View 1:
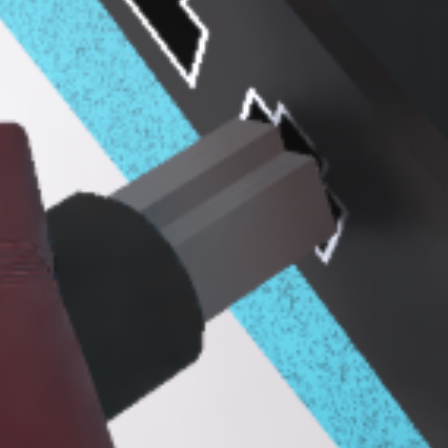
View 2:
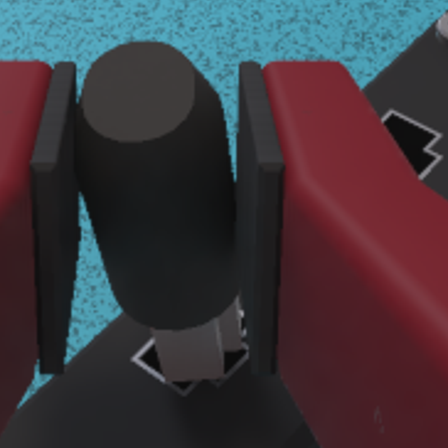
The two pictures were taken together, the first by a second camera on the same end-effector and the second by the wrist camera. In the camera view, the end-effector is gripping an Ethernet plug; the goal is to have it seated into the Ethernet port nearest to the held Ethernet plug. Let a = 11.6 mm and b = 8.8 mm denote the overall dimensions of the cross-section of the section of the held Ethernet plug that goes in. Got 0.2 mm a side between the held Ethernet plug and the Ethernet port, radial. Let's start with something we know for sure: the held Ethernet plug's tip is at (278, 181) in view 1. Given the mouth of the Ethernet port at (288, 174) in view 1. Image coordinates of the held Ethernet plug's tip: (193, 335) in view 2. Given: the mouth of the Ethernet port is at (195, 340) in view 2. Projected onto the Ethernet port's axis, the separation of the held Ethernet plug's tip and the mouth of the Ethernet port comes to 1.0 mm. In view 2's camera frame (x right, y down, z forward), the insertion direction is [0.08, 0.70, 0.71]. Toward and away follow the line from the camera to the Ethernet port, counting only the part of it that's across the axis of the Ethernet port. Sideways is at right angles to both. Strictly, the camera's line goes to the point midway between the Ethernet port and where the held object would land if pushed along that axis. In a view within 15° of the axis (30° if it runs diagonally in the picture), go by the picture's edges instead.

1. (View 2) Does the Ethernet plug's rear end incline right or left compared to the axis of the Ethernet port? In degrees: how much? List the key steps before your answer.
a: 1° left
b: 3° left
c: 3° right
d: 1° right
Leading end at (193, 335)
30 mm back along its center line: (158, 178)
If it were straight, that would be at (174, 148)
The difference has a component of 18.9 px left
At about 10.5 px/mm, that's 18.9 / 10.5 = 1.8 mm
Its rear end leans asin(1.8 / 30) = 3° that way, so its leading end points right
Answer: b

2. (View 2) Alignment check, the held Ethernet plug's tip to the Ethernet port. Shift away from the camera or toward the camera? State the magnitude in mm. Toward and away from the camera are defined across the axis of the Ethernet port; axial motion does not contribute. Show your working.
View 2: leading end at (193, 335), Ethernet port at (195, 340)
View 1: leading end at (278, 181), Ethernet port at (288, 174)
Let g be the gap along the axis, d the offset away from view 2's camera, and s the offset to the right in view 2
s ≈ -0.1 mm
In view 2 it looks 0.6 mm out along the axis: 0.59 g + 0.81 d = 0.6
In view 1 it looks 0.9 mm out along the axis: 0.89 g + 0.42 d - 0.17 s = 0.9
Solving: g = 1.0 mm, d = 0.0 mm
Answer: 0.0 mm

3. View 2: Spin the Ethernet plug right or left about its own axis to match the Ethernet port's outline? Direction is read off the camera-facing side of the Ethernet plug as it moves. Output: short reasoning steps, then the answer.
Across its leading end, its midline runs from (154, 338) to (232, 331)
Matched to the Ethernet port, that would run from (164, 314) to (223, 355)
So it's rolled about 42° right
Answer: left

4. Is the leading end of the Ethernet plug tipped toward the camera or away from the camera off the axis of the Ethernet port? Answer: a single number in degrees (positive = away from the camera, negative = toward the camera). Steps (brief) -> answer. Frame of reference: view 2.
Leading end at (193, 335)
30 mm back along its center line: (158, 178)
If it were straight, that would be at (174, 148)
The difference has a component of 25.5 px toward the camera
At about 7.51 px/mm, that's 25.5 / 7.51 = 3.4 mm
Its rear end leans asin(3.4 / 30) = 7° that way, so its leading end points away from the camera
Answer: 7
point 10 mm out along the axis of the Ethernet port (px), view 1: (185, 225)
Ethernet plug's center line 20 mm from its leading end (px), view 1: (84, 306)
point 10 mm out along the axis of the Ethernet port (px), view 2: (189, 285)
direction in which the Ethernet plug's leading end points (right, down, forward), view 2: [0.13, 0.61, 0.78]
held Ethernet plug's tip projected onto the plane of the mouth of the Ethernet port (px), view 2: (193, 340)
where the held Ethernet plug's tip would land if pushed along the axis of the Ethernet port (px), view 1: (288, 176)

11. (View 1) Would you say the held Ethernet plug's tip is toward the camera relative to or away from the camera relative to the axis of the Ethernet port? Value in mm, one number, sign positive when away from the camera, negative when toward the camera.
0.1

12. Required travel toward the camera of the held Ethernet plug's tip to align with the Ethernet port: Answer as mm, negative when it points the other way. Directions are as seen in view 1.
0.1
